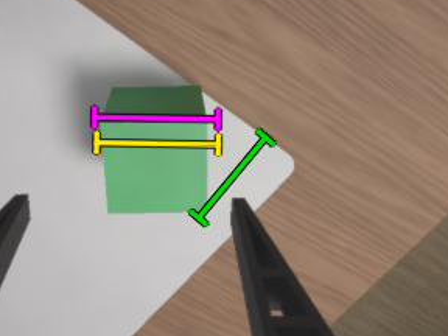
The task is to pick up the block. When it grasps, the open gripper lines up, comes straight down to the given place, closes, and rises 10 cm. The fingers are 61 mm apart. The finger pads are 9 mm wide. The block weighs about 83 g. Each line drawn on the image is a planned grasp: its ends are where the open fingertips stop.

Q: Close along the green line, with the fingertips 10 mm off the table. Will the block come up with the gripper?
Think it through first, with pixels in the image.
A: Open fingertips: [198, 218] and [265, 137]
Way in: clear.
Between the pads: nothing. They close 10 mm to the side of it.
Answer: No.
